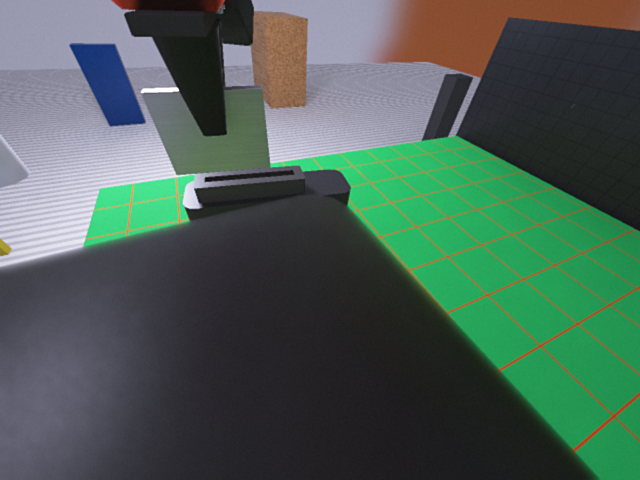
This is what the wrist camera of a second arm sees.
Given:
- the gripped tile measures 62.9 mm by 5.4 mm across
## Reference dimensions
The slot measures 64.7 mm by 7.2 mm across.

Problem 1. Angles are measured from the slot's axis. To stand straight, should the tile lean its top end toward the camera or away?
away

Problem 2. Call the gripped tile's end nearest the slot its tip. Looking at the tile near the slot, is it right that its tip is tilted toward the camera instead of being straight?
No

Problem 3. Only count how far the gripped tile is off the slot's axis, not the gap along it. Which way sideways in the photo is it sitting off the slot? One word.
left

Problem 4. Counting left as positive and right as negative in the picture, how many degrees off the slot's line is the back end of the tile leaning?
2°

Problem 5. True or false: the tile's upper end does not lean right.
true

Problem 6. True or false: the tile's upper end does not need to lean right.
false

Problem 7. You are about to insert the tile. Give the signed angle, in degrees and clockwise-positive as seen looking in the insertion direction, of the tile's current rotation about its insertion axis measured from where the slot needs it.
+2°
